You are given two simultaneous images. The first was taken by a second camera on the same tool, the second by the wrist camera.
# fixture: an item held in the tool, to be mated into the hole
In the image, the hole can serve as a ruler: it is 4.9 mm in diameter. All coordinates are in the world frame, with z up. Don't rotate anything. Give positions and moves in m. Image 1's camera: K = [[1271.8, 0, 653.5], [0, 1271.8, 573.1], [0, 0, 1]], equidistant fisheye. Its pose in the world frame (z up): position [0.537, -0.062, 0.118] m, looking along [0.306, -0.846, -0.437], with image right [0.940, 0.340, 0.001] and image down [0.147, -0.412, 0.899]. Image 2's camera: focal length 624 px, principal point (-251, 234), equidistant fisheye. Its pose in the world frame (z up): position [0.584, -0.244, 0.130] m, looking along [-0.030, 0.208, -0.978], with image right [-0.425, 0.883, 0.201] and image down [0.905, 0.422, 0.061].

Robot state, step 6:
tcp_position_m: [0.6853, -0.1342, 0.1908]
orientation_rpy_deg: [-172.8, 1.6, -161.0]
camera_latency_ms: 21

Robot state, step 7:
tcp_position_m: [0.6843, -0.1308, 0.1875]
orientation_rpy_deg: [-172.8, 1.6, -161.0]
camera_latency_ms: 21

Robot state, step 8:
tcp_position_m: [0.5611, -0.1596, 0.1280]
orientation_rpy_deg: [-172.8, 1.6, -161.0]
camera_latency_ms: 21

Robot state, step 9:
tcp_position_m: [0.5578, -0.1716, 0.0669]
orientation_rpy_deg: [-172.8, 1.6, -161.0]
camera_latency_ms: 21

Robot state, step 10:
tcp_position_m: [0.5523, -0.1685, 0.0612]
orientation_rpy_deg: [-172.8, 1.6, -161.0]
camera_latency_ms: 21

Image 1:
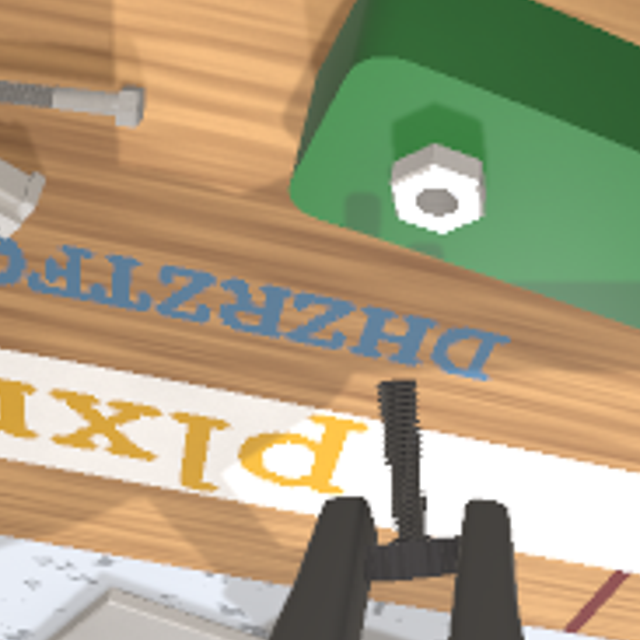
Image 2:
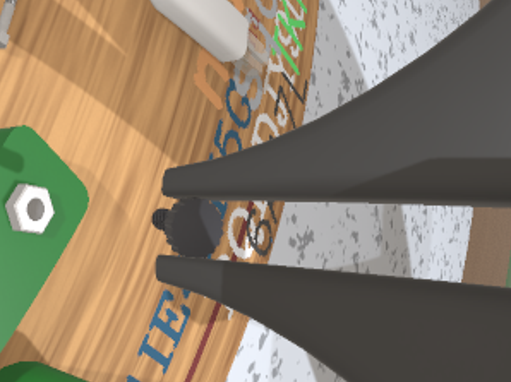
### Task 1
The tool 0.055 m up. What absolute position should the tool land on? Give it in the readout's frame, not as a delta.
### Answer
[0.5523, -0.1685, 0.1162]
